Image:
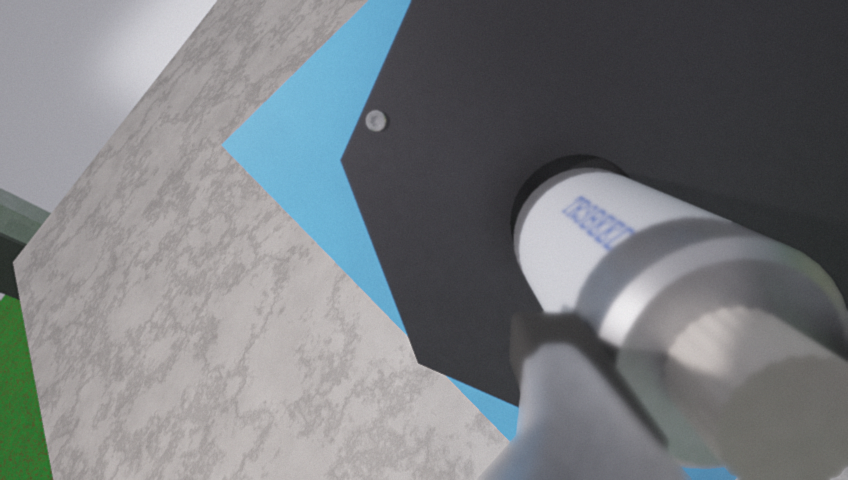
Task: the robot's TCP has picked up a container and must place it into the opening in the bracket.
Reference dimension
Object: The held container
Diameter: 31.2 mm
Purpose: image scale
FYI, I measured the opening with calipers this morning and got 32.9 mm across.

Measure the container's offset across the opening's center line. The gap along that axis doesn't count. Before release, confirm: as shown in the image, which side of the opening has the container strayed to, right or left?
Left
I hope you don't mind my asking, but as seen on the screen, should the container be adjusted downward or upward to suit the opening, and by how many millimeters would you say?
Upward, 0.7 mm
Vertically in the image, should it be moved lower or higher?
Higher
